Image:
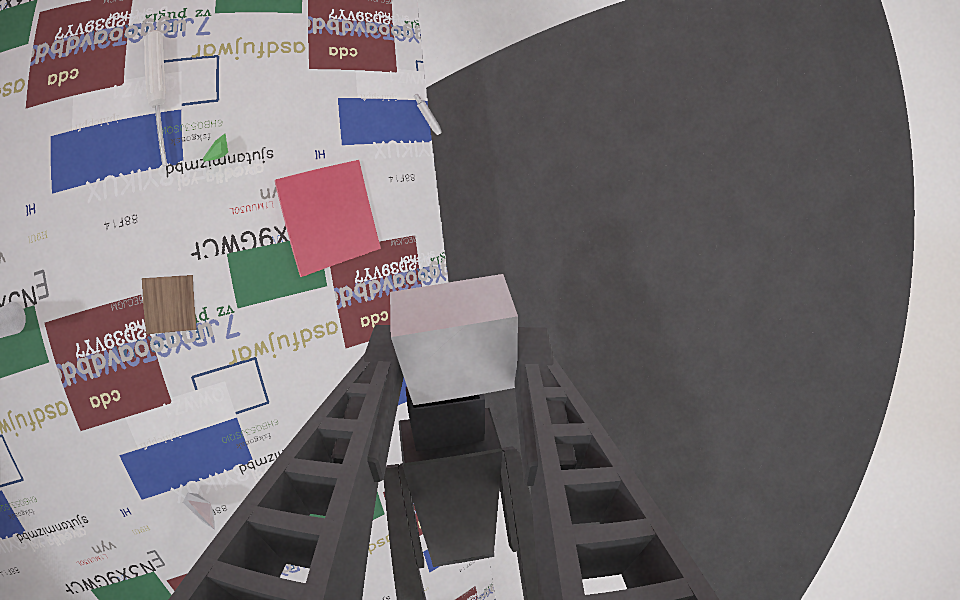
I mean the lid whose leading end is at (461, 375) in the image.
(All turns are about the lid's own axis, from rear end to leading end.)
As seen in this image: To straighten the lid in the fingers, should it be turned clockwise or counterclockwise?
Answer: Clockwise

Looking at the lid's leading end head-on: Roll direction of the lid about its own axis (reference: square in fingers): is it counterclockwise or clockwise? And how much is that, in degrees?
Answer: 10° clockwise

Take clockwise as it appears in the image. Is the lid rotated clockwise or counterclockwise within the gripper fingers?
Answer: Counterclockwise

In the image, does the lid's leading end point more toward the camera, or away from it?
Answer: Away
